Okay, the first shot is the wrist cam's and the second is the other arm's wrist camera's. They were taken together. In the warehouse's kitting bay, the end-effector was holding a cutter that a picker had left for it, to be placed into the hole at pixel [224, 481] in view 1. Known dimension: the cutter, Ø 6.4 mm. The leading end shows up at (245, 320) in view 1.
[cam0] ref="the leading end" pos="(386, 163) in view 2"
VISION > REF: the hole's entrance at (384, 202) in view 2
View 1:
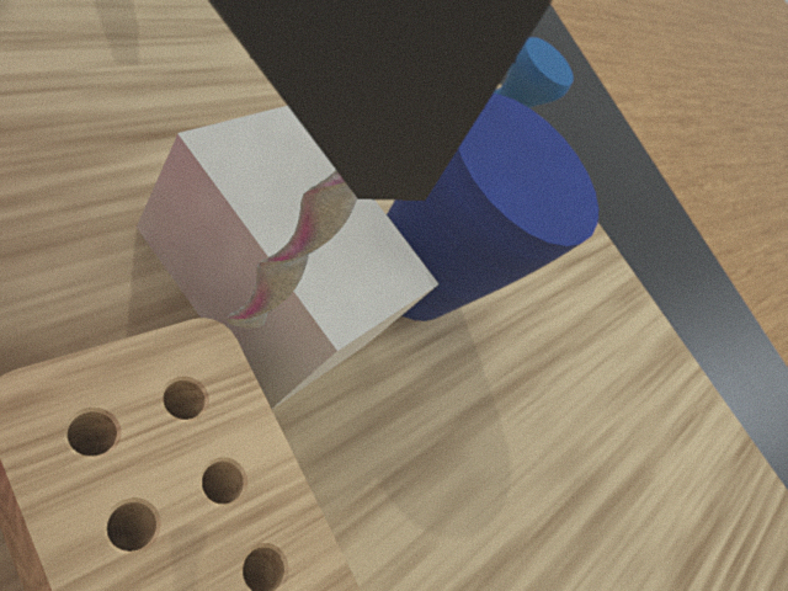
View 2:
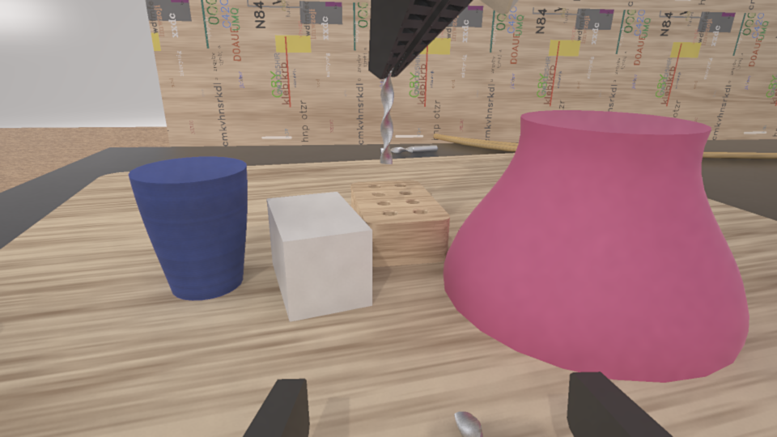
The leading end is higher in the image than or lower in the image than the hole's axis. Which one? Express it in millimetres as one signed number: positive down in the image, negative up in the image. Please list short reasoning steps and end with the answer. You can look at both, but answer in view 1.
Leading end at (245, 320), hole at (224, 481)
Gap along the axis ≈ 27.3 mm
Pushed straight in, it lands at (193, 384)
Its miss has a component of 89.6 px up in the image
Scale that way ≈ 5.28 px/mm
Offset = 89.6 / 5.28 = 17.0 mm
=> -17.0
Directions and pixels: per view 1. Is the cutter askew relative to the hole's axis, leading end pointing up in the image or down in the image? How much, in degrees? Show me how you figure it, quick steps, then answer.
Leading end at (245, 320)
30 mm back along its center line: (327, 204)
If it were straight, that would be at (332, 214)
The difference has a component of 8.0 px up in the image
At about 6.16 px/mm, that's 8.0 / 6.16 = 1.3 mm
Its tail end leans asin(1.3 / 30) = 2° that way, so its leading end points down in the image
=> down, 2°
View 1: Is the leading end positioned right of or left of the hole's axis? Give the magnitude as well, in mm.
left, 8.4 mm
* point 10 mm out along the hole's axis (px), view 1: (244, 465)
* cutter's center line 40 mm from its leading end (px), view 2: (387, 79)
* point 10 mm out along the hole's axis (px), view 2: (384, 185)
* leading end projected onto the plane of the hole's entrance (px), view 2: (385, 214)
